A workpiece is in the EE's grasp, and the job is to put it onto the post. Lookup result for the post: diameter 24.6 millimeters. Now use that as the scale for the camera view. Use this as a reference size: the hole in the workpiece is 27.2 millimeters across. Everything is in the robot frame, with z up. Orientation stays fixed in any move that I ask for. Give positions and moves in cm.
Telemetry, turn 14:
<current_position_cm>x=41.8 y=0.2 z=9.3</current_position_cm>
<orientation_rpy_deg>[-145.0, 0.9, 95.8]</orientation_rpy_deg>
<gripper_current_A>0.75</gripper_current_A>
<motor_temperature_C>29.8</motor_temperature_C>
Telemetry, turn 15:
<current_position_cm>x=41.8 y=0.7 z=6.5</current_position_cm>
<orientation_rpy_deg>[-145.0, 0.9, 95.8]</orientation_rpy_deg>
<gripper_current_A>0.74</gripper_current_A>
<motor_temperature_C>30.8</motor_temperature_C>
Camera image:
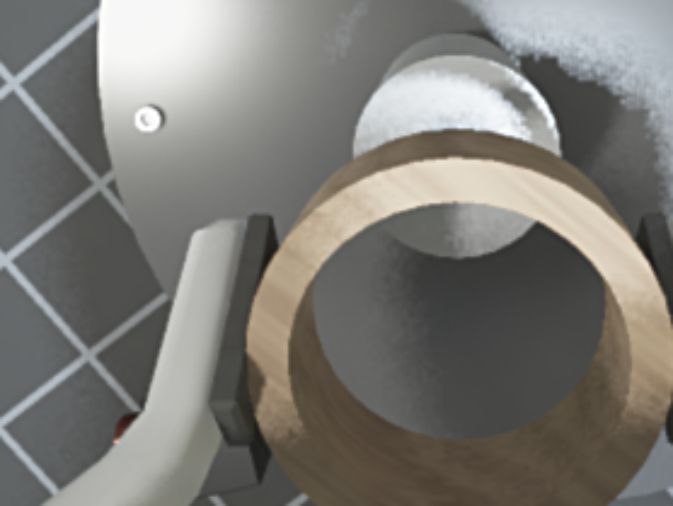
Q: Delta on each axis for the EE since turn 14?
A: x=0.0 y=0.5 z=-2.8
